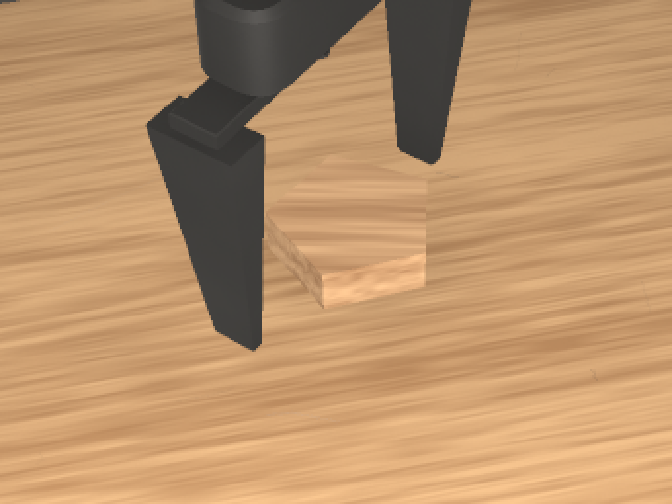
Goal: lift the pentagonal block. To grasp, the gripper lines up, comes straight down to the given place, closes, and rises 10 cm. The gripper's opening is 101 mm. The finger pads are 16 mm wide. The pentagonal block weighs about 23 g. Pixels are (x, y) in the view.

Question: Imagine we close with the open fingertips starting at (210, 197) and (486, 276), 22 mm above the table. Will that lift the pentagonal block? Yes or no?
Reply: No
